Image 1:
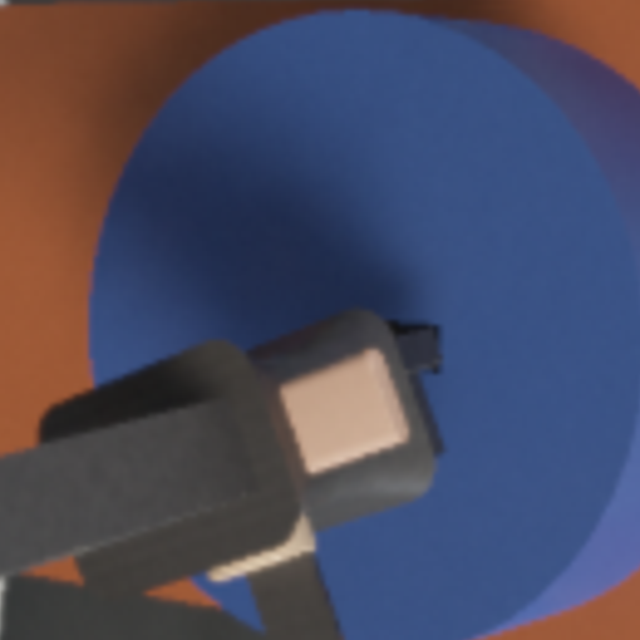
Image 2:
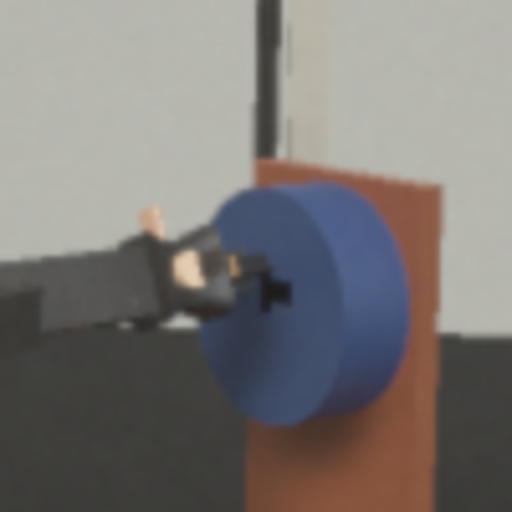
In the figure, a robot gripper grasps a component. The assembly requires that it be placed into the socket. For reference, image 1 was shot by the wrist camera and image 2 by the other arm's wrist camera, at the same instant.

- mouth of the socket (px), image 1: [381, 385]
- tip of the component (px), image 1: [406, 402]
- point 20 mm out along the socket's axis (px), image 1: [192, 411]
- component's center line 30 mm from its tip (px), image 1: [87, 495]
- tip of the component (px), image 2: [255, 266]
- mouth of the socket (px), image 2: [276, 291]
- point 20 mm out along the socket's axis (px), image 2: [180, 303]
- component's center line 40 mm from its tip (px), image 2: [60, 294]
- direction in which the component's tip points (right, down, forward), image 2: [0.73, -0.04, 0.68]
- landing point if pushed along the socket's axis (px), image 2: [277, 264]
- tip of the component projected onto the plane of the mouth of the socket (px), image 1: [448, 396]
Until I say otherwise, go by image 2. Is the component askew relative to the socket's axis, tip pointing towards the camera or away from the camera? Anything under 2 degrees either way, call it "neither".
away
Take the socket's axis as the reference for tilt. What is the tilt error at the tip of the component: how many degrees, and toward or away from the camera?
4° away from the camera
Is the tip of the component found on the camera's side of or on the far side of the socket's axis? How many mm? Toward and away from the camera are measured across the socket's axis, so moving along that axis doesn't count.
camera's side, 1.3 mm
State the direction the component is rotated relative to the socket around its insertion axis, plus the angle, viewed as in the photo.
counterclockwise, 22°
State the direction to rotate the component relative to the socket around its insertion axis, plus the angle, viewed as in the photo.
clockwise, 22°
